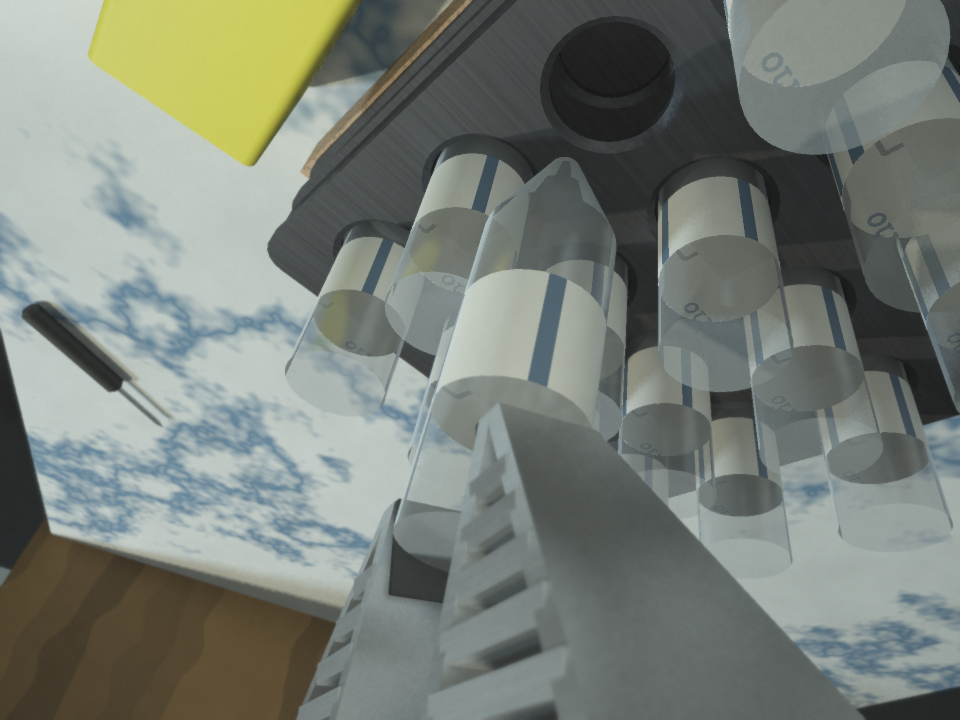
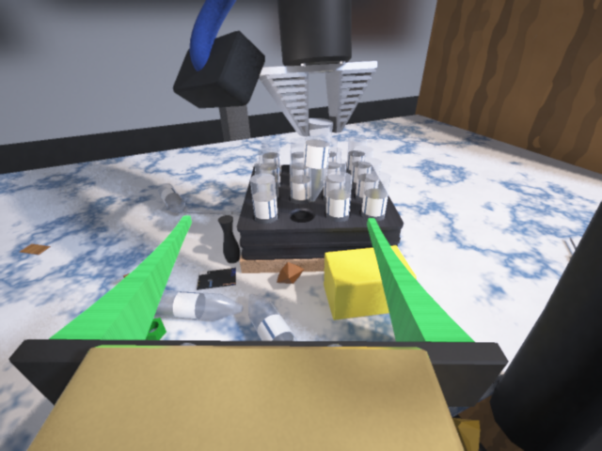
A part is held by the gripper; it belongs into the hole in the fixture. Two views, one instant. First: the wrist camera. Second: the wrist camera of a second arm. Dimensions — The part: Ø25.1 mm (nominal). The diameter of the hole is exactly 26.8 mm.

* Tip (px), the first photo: (565, 169)
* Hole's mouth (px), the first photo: (610, 90)
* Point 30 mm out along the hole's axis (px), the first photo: (603, 168)
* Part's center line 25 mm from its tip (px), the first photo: (546, 253)
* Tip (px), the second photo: (311, 200)
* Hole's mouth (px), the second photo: (301, 215)
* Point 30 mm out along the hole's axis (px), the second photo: (301, 191)
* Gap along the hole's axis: 18.4 mm
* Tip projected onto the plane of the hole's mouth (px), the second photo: (311, 214)
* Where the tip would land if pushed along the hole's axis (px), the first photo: (572, 123)
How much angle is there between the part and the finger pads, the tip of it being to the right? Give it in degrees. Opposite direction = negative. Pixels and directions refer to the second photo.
-5
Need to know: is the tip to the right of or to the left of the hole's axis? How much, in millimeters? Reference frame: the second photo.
11.2 mm right
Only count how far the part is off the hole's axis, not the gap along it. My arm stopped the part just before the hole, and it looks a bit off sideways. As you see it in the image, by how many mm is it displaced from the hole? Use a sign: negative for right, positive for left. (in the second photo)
-11.2 mm
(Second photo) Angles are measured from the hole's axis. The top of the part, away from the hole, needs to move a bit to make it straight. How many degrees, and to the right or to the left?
5° to the left
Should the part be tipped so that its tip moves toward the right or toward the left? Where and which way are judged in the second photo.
Its tip should move toward the right.
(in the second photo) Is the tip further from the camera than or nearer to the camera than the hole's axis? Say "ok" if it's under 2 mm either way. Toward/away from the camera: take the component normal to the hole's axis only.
ok
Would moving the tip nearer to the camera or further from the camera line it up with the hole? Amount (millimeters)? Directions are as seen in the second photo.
1.2 mm nearer
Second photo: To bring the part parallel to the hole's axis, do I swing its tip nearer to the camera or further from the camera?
Further
